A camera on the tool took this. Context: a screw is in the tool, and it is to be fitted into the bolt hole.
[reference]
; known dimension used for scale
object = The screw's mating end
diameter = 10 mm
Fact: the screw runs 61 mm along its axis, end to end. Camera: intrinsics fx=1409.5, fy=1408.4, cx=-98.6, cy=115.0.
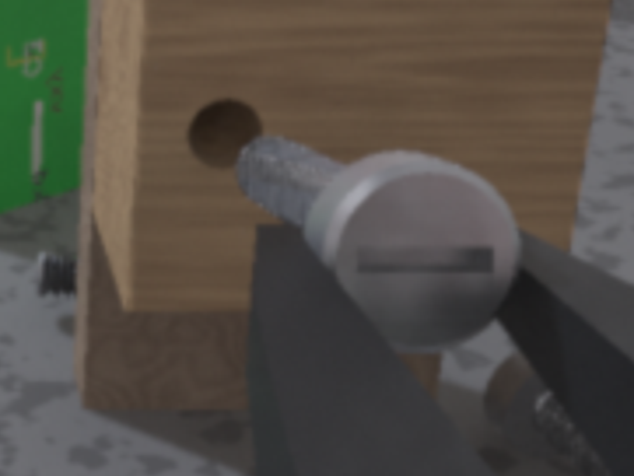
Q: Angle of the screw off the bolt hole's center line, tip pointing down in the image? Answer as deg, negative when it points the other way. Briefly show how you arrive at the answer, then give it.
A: Tip at (270, 170)
50 mm back along its center line: (388, 238)
If it were straight, that would be at (388, 342)
The difference has a component of 98.7 px up in the image
At about 8.77 px/mm, that's 98.7 / 8.77 = 11.3 mm
Its back end leans asin(11.3 / 50) = 13° that way, so its tip points down in the image
Answer: 13
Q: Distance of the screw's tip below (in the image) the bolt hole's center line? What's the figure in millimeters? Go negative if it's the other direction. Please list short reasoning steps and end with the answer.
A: Tip at (270, 170), bolt hole at (225, 134)
Gap along the axis ≈ 8.5 mm
Pushed straight in, it lands at (255, 148)
Its miss has a component of 14.5 px down in the image
Scale that way ≈ 6.55 px/mm
Offset = 14.5 / 6.55 = 2.2 mm
Answer: 2.2
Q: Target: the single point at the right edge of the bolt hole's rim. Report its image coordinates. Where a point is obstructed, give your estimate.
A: (262, 134)
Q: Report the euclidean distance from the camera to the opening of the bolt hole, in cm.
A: 20.8 cm
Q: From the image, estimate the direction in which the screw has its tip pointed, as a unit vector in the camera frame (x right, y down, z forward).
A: [0.02, -0.10, 0.99]
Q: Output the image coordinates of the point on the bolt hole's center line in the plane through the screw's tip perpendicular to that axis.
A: (238, 155)
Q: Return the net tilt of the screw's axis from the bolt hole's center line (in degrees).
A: 13°
